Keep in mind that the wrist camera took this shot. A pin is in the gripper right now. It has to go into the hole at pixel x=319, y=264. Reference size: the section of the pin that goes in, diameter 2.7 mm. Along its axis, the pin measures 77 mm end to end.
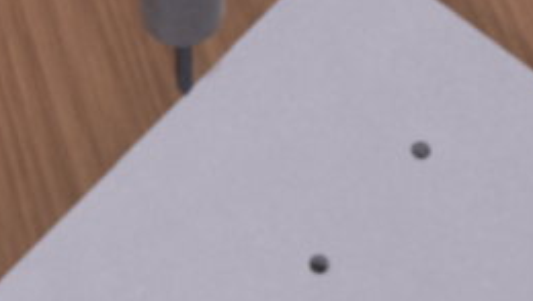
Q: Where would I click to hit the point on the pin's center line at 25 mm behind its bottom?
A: [182, 19]
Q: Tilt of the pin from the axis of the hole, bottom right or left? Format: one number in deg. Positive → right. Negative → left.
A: 1
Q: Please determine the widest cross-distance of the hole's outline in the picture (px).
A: 21 px
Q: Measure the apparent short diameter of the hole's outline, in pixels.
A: 19 px
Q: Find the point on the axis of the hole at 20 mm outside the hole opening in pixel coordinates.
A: [330, 222]
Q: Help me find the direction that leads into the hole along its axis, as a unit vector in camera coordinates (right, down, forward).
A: [-0.01, 0.41, 0.91]
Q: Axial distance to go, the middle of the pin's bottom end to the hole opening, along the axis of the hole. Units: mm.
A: 20.0 mm
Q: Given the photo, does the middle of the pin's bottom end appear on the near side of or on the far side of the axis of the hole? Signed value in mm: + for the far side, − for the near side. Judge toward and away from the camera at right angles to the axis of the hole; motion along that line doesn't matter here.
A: 18.0
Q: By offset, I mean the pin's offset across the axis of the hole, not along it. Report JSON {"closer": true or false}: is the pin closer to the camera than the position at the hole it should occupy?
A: {"closer": false}
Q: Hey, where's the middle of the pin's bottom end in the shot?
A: [185, 95]
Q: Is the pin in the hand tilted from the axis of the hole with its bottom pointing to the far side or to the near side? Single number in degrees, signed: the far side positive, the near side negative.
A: 1
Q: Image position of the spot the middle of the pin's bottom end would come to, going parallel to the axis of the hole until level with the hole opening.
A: [186, 145]
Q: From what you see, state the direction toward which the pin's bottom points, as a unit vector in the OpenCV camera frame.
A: [0.00, 0.40, 0.92]
